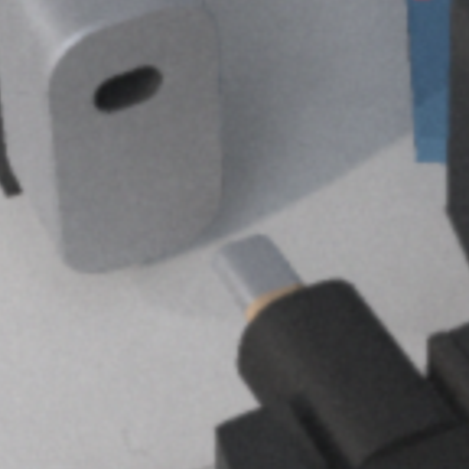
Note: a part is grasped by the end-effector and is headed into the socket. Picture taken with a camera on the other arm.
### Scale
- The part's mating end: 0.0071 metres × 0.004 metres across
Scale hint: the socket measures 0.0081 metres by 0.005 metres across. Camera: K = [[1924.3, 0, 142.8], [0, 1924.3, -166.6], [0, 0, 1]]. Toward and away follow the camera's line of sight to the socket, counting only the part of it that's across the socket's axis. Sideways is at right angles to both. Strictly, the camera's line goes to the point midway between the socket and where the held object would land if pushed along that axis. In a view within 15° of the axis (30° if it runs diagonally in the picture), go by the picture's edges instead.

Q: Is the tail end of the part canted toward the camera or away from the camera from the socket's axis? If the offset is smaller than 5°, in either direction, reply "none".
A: none
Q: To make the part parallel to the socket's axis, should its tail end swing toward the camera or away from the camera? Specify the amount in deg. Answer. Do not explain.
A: toward, 1°
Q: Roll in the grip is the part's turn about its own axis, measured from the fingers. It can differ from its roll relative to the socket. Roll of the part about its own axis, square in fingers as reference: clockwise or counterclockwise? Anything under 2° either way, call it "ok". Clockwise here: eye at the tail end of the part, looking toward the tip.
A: clockwise
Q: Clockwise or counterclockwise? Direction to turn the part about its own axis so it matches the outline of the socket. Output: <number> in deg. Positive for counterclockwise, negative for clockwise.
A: 6
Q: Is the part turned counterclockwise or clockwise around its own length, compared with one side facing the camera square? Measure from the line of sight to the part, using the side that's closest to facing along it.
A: clockwise
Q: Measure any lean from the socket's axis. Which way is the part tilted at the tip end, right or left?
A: Left
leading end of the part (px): (240, 252)
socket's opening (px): (127, 89)
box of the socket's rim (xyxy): [95, 67, 160, 111]
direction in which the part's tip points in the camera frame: [-0.45, -0.51, 0.74]
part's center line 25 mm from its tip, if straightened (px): (361, 437)
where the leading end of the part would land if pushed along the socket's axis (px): (126, 78)
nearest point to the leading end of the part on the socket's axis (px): (241, 263)
